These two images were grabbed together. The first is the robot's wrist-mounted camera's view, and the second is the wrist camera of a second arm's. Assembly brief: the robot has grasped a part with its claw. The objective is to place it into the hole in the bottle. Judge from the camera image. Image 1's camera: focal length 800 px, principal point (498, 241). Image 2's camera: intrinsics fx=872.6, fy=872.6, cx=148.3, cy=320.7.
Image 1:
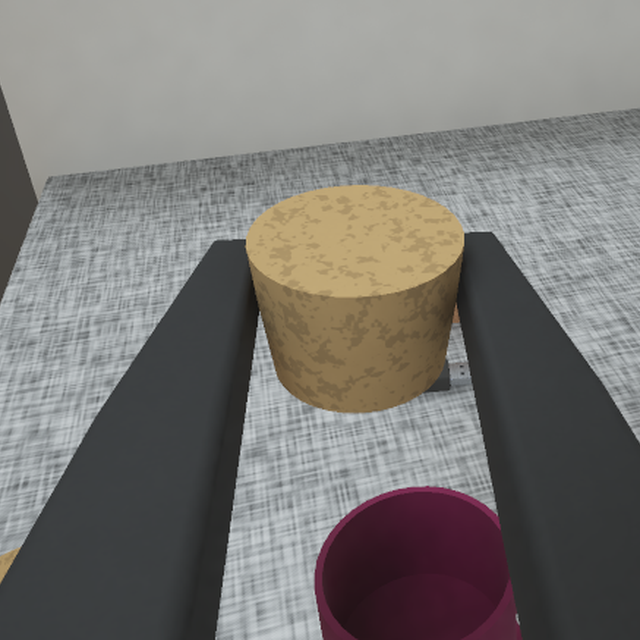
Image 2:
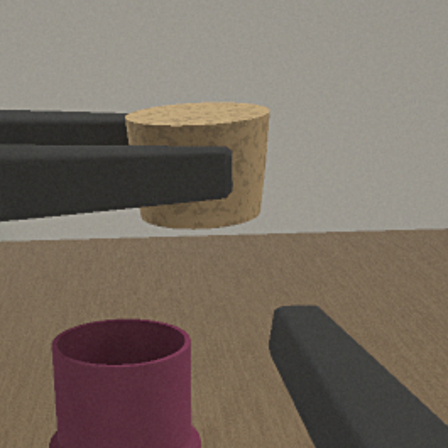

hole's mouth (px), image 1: (416, 564)
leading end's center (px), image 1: (361, 353)
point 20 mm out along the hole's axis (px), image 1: (410, 476)
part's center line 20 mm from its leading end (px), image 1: (357, 249)
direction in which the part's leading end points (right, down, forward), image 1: [-0.06, 0.85, 0.52]
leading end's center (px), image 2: (200, 212)
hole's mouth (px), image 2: (121, 341)
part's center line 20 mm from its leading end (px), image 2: (197, 124)
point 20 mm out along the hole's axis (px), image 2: (118, 259)
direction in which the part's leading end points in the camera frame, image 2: [0.05, 0.93, 0.37]
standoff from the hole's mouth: 29.5 mm
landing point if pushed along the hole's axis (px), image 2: (201, 333)
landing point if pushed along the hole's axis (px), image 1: (374, 482)
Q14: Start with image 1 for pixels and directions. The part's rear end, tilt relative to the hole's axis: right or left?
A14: right
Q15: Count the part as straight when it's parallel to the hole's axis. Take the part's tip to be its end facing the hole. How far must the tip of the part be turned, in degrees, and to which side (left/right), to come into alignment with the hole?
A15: 3 degrees, right
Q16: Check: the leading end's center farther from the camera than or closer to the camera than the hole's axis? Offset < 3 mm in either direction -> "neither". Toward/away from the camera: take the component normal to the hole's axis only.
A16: farther
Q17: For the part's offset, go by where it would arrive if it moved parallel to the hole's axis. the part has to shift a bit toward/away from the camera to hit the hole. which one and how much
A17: toward, 18.6 mm
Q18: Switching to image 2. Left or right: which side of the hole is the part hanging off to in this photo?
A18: right
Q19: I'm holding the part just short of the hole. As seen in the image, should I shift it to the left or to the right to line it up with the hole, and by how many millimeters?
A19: To the left, 19.2 mm
